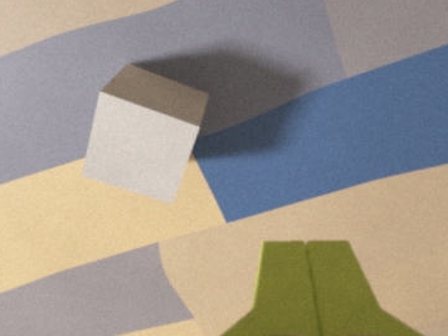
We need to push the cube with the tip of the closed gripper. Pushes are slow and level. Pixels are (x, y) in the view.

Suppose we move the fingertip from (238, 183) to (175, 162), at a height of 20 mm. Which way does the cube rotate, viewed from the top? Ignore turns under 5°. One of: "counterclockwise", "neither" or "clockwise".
clockwise
